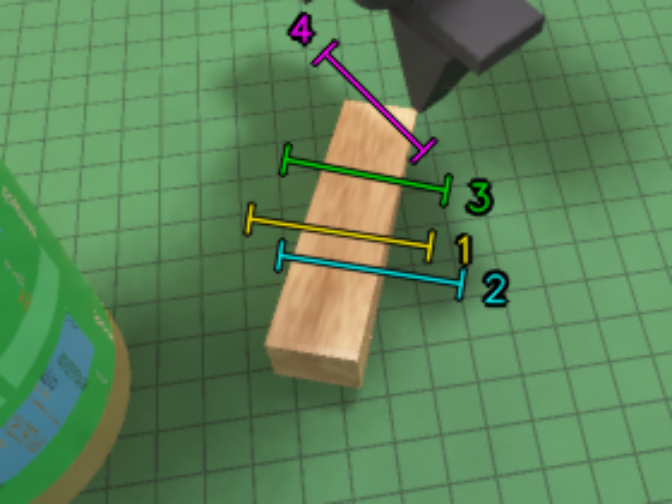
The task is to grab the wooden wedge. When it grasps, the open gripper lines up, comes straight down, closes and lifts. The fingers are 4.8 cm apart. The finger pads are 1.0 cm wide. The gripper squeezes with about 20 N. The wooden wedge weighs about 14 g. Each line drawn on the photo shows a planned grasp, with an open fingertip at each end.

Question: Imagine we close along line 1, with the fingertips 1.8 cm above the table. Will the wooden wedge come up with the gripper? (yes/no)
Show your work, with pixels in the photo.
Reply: Open fingertips: (249, 218) and (430, 246)
Way in: clear.
Between the pads: nothing. They close 0.3 cm short of it.
Answer: no
